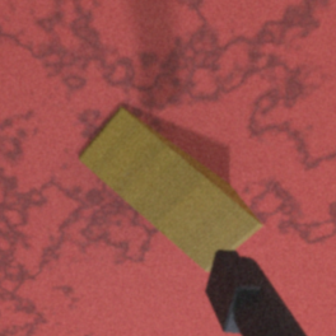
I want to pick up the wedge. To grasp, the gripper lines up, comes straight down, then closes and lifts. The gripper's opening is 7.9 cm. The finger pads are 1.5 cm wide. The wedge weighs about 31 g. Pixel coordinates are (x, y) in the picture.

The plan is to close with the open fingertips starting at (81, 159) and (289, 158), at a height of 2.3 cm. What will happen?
The fingers miss it, and close on air.
